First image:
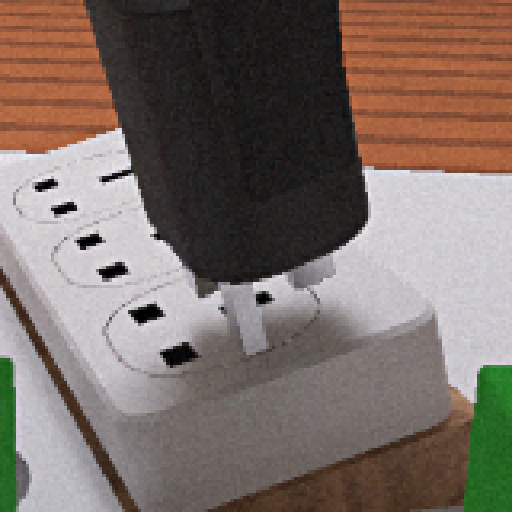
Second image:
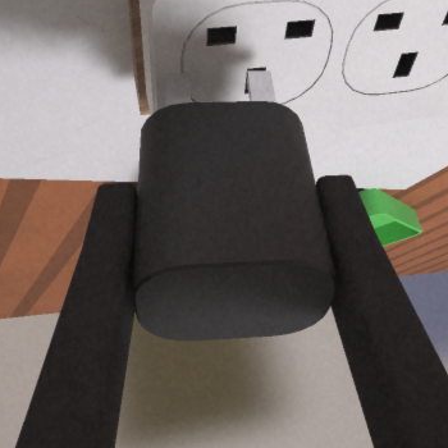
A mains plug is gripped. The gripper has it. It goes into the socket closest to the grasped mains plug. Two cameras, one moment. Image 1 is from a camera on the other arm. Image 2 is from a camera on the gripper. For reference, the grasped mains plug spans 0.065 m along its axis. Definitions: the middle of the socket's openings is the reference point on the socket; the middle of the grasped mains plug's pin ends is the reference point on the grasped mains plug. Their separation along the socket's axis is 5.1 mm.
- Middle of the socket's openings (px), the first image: (209, 316)
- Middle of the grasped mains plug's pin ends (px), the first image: (274, 296)
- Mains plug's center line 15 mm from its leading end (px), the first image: (257, 226)
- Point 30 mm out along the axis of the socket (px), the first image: (171, 168)
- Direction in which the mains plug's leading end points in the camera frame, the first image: [0.25, 0.78, 0.58]
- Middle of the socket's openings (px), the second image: (257, 60)
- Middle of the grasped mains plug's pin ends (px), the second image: (218, 102)
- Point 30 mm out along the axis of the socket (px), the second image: (287, 137)
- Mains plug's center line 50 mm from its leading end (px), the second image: (230, 246)
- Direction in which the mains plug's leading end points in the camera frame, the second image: [-0.08, -0.76, 0.64]
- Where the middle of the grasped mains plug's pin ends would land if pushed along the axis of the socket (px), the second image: (215, 91)
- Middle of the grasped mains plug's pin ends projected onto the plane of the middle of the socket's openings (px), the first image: (280, 321)
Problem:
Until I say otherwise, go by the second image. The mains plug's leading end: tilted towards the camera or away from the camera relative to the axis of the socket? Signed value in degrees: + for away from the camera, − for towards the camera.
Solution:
+6
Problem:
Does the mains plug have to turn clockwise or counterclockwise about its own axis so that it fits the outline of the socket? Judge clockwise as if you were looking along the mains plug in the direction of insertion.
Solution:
Clockwise
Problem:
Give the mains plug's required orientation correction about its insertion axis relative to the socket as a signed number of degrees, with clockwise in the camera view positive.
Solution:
2°
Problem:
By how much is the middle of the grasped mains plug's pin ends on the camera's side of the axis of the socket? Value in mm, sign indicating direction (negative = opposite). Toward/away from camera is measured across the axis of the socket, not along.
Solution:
-6
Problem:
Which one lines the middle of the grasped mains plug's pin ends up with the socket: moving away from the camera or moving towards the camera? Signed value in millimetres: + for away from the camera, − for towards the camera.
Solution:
-6
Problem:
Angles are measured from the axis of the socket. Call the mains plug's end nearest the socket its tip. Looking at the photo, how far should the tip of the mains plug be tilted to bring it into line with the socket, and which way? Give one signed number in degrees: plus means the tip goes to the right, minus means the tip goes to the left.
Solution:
-8°
